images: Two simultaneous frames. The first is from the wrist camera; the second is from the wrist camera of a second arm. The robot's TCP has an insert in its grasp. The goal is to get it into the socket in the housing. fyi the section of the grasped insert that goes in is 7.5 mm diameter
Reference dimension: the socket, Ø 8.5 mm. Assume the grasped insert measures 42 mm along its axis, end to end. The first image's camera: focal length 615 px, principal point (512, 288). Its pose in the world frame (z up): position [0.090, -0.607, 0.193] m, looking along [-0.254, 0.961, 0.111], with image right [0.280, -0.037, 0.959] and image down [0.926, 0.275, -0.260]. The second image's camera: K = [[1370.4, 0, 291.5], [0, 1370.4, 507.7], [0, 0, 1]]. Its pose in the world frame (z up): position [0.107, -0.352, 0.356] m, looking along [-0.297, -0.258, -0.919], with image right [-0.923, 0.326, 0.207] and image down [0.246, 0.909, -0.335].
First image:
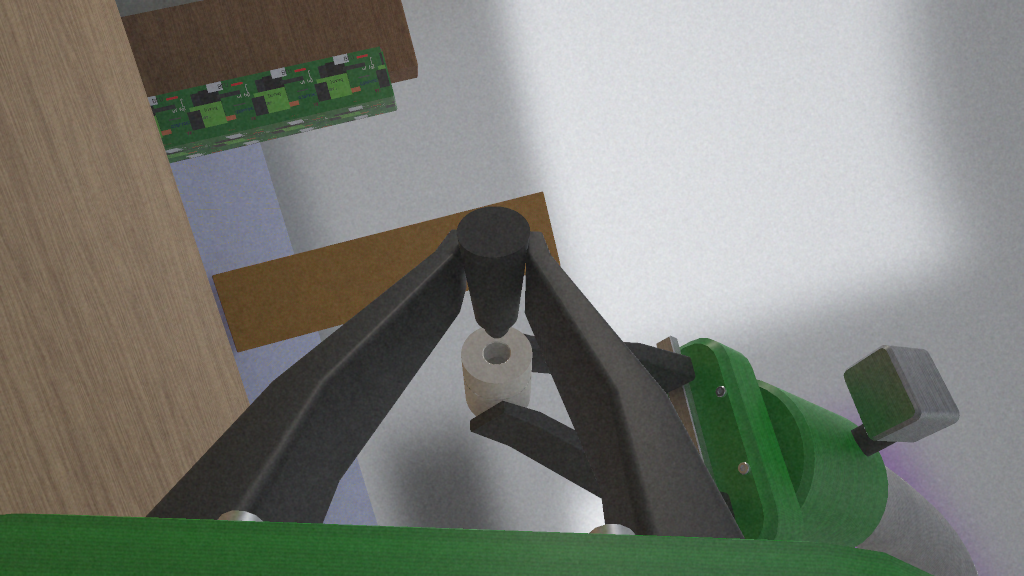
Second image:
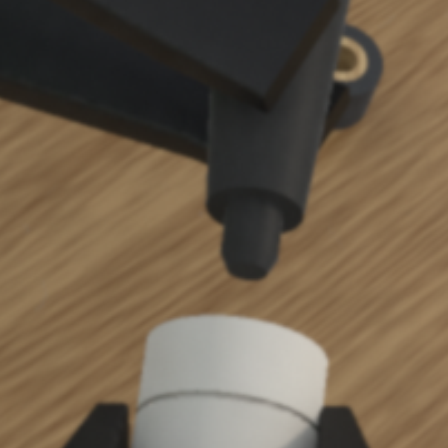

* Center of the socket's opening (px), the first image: (496, 352)
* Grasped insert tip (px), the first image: (497, 331)
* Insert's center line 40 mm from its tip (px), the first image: (493, 236)
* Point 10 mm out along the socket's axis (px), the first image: (496, 333)
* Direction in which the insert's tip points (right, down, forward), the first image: [0.00, 0.66, 0.76]
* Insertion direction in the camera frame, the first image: [0.00, 0.66, 0.76]
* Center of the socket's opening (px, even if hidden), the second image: (237, 354)
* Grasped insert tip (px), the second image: (247, 271)
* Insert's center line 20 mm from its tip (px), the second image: (264, 132)
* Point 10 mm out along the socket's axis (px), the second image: (246, 280)
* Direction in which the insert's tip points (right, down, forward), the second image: [-0.11, 0.95, -0.28]
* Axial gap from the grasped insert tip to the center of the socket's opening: 11.1 mm
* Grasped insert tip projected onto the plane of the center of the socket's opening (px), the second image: (236, 353)
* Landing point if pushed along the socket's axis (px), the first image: (497, 352)
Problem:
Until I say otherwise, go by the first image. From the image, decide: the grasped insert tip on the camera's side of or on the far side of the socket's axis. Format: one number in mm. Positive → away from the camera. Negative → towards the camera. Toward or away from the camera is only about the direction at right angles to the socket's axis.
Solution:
0.0
